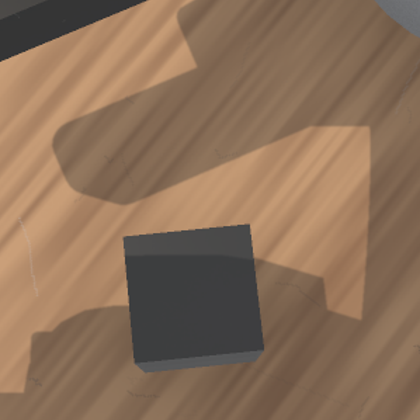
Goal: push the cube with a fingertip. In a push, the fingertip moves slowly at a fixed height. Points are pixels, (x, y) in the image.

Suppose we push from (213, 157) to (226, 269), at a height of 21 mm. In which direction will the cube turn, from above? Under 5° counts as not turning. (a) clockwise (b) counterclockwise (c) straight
a
